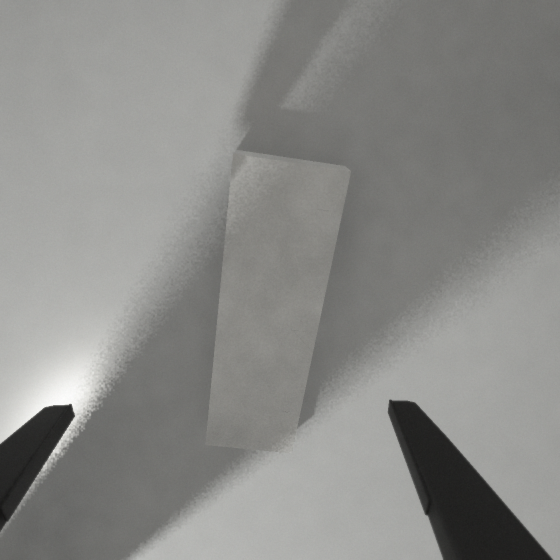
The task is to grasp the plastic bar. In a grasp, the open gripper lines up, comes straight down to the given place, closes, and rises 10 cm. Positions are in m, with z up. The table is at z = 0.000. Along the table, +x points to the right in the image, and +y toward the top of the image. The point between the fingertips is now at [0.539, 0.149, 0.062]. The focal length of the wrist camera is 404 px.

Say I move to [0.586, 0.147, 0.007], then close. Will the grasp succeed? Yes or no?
No
